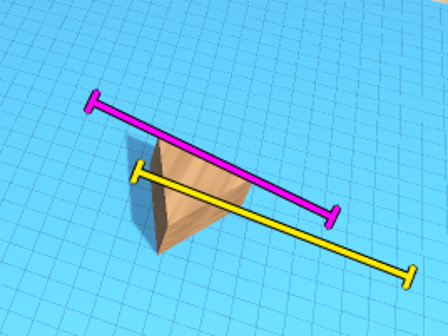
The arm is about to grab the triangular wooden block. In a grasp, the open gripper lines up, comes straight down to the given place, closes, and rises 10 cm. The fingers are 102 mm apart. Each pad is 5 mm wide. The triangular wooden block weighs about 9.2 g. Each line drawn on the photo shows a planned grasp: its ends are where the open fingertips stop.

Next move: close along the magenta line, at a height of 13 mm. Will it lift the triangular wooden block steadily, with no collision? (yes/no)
no
